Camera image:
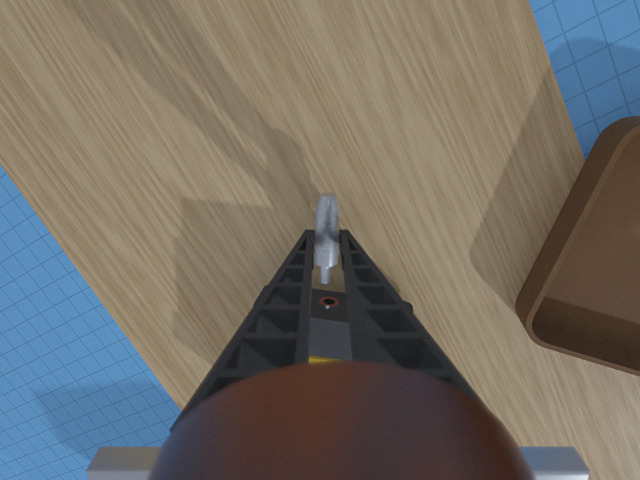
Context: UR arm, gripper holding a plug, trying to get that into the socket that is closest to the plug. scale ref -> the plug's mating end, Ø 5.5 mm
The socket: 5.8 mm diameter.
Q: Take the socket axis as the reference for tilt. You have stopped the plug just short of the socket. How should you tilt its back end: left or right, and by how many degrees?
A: Right, 2°

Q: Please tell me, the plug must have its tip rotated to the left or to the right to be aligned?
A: To the left.

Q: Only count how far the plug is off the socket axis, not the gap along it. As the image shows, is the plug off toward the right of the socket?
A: No

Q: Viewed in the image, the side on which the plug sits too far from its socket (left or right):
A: Left

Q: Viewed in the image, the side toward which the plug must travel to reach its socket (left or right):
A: Right
